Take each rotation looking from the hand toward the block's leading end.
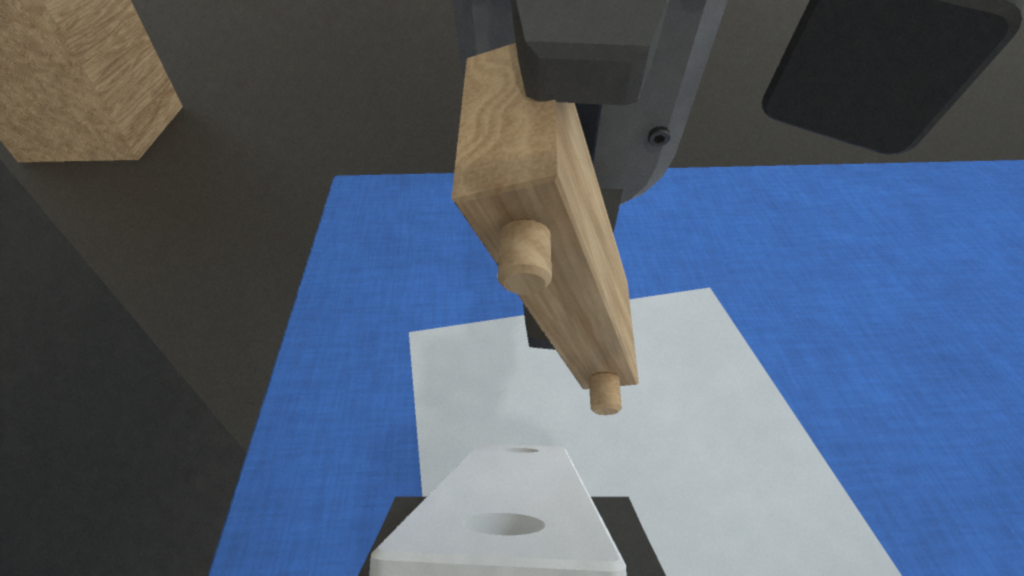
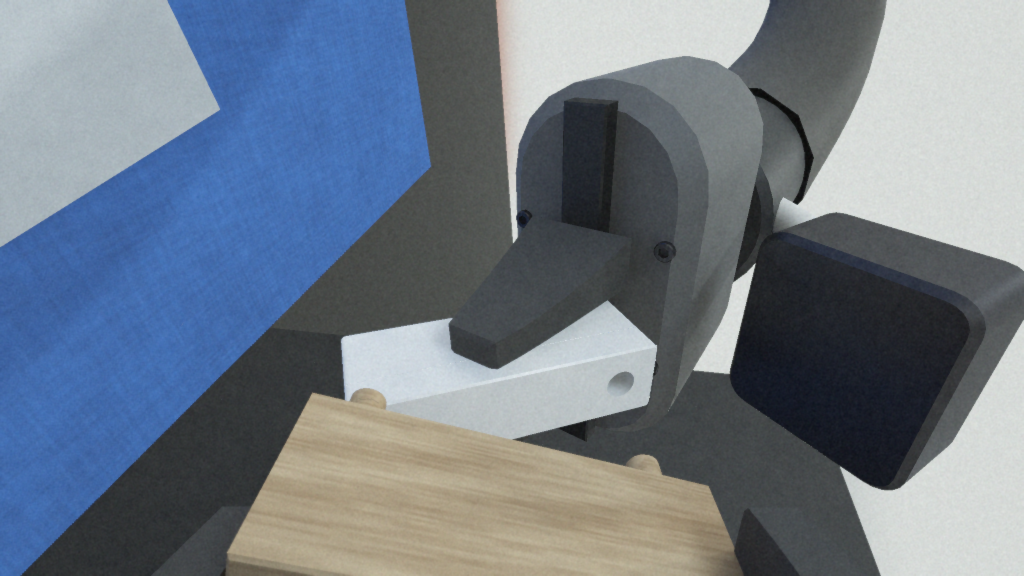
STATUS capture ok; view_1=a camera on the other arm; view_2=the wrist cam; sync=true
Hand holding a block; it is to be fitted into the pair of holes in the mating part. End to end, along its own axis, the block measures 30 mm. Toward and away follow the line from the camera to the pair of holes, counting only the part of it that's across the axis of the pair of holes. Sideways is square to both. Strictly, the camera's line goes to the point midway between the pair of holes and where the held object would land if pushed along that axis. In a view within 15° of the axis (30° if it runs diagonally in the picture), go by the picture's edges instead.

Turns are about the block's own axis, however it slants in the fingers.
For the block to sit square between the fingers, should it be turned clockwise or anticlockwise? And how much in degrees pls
anticlockwise, 18 deg
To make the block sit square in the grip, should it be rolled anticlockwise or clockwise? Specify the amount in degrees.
anticlockwise, 18 deg
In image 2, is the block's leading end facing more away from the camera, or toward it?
away
